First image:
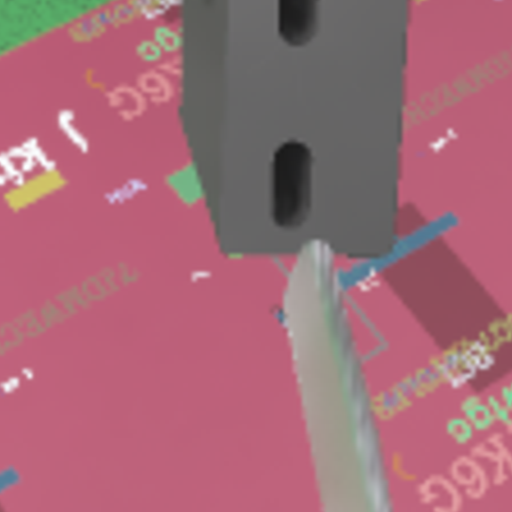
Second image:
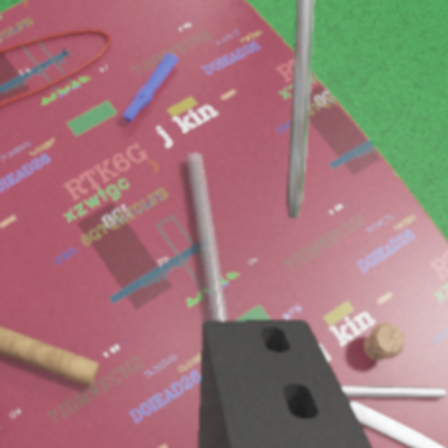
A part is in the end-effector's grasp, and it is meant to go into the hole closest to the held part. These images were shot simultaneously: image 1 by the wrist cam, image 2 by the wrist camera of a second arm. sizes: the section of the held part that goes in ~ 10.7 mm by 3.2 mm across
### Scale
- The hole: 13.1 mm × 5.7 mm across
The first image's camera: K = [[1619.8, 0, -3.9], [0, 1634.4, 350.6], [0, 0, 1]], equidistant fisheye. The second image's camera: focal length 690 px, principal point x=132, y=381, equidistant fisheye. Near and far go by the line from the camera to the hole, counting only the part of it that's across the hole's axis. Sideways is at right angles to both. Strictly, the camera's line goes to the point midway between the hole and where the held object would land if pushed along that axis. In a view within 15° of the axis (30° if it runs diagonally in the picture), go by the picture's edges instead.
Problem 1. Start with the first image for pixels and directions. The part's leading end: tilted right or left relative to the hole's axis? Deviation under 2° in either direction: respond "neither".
Right
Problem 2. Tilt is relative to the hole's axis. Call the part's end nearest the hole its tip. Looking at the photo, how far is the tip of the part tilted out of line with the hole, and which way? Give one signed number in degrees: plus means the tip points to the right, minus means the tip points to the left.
5°
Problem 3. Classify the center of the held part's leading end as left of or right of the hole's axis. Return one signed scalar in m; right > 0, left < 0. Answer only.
-0.0031
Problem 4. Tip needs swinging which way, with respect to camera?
Away from the camera.
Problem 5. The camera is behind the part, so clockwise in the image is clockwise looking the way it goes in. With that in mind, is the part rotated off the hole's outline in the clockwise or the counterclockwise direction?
It's rotated off in the clockwise direction.
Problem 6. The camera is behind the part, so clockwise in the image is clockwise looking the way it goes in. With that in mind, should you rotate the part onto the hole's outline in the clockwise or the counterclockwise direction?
Rotate it in the counterclockwise direction.
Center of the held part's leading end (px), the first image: x=303, y=263
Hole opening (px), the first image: x=291, y=185
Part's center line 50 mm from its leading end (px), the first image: x=352, y=480
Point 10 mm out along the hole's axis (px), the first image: x=301, y=206
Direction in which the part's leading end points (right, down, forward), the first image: [0.07, -0.48, 0.88]
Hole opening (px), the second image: x=274, y=339
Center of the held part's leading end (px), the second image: x=293, y=216
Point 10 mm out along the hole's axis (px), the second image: x=278, y=298
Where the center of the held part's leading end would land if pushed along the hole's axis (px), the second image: x=283, y=335
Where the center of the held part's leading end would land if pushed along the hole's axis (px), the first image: x=273, y=197
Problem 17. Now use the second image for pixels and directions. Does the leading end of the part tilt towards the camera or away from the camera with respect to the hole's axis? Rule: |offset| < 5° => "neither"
Towards
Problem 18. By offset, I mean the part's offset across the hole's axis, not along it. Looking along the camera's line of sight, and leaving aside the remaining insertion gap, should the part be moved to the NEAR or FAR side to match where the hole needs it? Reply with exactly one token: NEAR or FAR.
NEAR
